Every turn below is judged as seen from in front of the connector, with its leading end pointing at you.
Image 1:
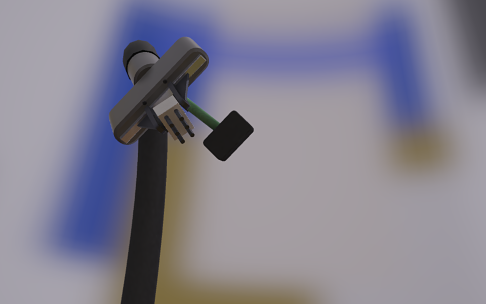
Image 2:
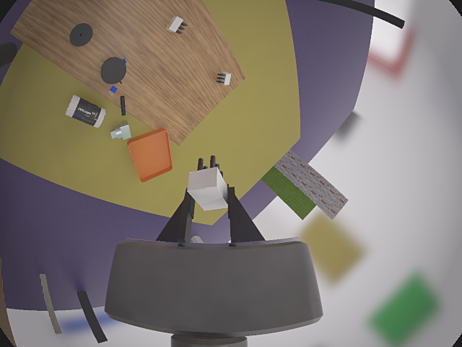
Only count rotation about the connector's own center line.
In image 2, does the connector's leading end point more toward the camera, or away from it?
away
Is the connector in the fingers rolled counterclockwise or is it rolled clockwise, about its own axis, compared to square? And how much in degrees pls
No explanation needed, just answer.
clockwise, 15°
